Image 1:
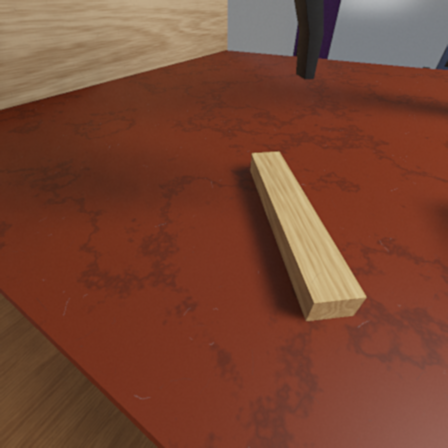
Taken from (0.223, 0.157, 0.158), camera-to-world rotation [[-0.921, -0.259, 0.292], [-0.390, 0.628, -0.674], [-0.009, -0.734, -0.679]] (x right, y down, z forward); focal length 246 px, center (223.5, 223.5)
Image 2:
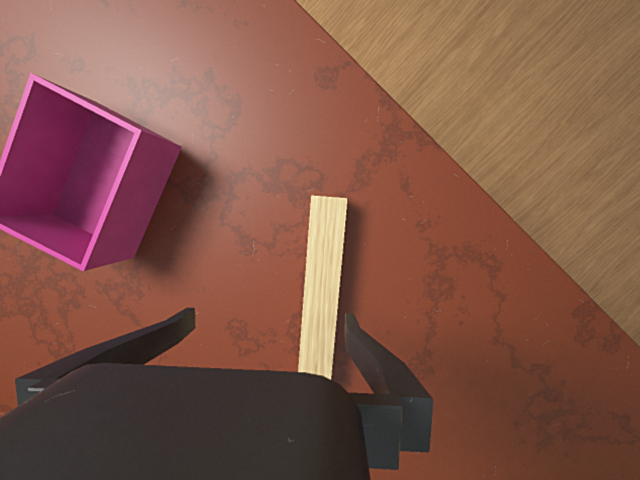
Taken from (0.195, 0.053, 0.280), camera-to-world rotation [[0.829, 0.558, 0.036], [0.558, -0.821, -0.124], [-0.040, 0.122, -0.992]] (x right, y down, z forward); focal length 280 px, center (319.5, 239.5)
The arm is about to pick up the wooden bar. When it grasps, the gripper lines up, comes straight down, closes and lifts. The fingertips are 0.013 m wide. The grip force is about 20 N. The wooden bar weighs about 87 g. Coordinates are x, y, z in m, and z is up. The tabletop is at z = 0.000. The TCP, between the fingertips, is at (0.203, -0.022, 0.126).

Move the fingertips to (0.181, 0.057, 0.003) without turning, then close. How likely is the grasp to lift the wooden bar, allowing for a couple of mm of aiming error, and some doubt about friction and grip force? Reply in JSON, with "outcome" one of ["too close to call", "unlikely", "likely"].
{"outcome": "too close to call"}

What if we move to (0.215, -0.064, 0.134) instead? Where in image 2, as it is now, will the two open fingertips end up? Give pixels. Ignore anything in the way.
(170, 393) and (320, 400)

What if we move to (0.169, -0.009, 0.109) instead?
(173, 262) and (310, 266)
